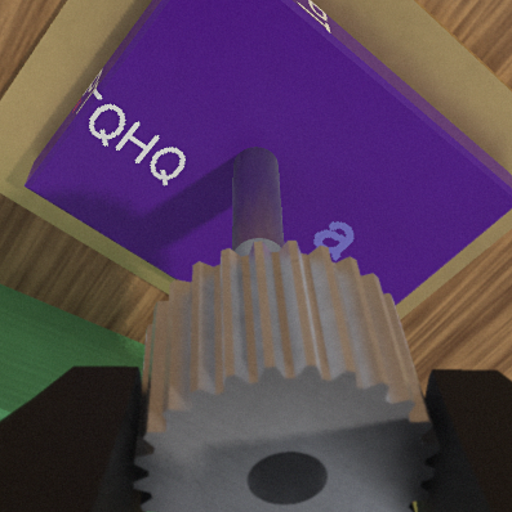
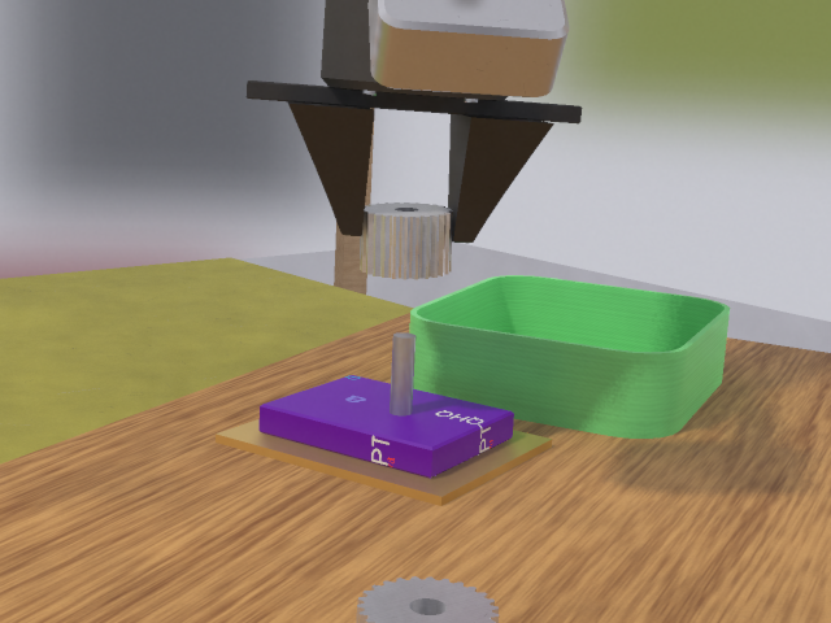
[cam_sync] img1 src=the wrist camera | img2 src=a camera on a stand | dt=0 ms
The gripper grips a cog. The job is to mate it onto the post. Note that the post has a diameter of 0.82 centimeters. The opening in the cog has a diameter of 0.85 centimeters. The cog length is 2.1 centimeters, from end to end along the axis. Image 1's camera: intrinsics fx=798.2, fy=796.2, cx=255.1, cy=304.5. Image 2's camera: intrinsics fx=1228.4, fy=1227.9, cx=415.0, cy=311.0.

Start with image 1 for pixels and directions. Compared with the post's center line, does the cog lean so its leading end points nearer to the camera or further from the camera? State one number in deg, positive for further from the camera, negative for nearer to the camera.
1
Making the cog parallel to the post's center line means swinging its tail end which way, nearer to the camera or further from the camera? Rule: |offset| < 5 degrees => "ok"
ok
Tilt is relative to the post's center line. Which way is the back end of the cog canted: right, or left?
It's canted right.
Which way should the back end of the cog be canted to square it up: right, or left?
It should be canted left.
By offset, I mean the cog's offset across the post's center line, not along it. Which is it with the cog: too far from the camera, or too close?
Too close to the camera, 4.3 mm.
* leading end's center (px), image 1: [273, 347]
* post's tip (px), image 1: [258, 260]
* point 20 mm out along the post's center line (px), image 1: [261, 347]
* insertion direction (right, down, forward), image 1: [-0.02, -0.63, 0.78]
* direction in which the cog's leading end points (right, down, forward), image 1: [-0.05, -0.61, 0.79]
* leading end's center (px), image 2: [405, 269]
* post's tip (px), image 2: [404, 335]
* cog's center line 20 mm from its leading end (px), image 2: [406, 213]
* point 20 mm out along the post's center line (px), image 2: [407, 280]
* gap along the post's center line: 24.8 mm
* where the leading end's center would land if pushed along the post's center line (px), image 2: [401, 338]
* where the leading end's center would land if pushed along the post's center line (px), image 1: [268, 236]
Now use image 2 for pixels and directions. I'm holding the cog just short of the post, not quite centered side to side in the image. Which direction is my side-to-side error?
Leftward.
